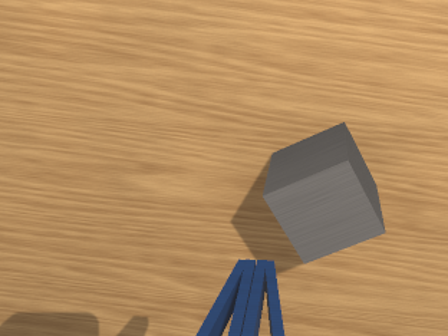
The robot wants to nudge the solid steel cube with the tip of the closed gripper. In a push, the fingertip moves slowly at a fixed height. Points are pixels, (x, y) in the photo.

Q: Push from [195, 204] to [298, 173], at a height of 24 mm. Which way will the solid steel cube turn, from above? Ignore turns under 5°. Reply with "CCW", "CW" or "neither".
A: CW

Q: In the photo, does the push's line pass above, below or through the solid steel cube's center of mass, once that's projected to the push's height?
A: Above it
